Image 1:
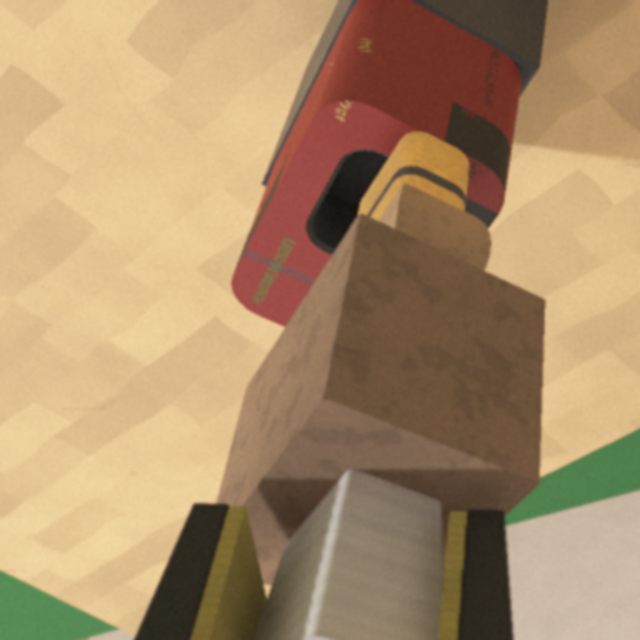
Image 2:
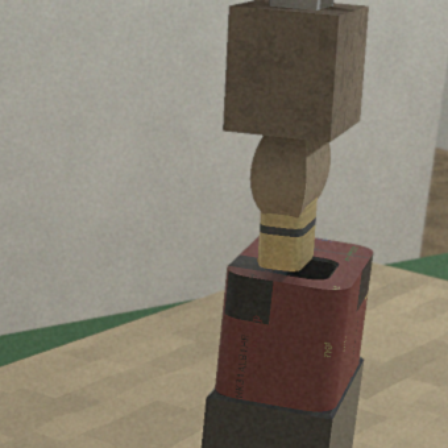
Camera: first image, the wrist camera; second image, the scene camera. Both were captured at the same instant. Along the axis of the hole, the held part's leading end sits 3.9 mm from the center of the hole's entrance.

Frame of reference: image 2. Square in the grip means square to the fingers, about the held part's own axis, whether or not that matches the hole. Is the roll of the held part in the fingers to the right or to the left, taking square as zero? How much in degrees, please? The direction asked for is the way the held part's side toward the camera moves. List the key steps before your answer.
Across its leading end, its midline runs from (265, 258) to (306, 263)
Square in the fingers, that would run from (265, 261) to (305, 261)
So it's rolled about 31° to the left
Answer: left, 31°
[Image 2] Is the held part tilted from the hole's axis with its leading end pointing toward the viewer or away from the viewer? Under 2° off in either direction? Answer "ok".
ok
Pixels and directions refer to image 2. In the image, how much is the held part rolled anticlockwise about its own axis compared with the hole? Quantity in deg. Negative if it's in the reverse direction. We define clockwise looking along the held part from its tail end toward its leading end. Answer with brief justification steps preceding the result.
Across its leading end, its midline runs from (265, 258) to (306, 263)
Matched to the hole, that would run from (265, 259) to (306, 263)
So it's rolled about 2° clockwise
Answer: -2
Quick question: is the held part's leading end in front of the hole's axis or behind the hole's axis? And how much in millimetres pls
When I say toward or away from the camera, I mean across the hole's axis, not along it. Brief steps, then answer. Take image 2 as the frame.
Image 2: leading end at (285, 261), hole at (305, 266)
Image 1: leading end at (414, 182), hole at (367, 211)
Let g be the gap along the axis, d the offset away from image 2's camera, and s the offset to the right in image 2
s ≈ -5.4 mm
In image 2 it looks 0.7 mm out along the axis: 0.97 g + 0.26 d = 0.7
In image 1 it looks -6.4 mm out along the axis: 0.65 g + 0.76 d - 0.03 s = -6.4
Solving: g = 3.9 mm, d = -12.0 mm
Answer: in front, 12.0 mm
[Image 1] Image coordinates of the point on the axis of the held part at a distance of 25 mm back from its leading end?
(396, 294)
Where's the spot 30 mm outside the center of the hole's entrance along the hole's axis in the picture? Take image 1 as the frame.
(332, 339)
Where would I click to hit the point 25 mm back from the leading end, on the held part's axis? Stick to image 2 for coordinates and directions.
(291, 165)
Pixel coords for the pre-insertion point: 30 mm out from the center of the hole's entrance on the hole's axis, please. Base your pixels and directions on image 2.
(318, 155)
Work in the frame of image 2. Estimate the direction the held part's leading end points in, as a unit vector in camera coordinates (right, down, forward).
[-0.07, 0.95, 0.30]
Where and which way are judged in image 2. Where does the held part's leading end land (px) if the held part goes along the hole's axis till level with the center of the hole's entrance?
(284, 276)
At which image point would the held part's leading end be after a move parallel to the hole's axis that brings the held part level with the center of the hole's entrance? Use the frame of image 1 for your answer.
(417, 167)
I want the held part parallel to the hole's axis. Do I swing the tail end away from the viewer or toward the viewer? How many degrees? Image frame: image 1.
toward, 1°
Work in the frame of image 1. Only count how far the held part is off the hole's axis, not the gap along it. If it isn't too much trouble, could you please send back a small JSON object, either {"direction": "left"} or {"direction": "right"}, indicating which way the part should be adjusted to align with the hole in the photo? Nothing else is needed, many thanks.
{"direction": "left"}
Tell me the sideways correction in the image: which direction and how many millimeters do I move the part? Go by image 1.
Left, 6.1 mm
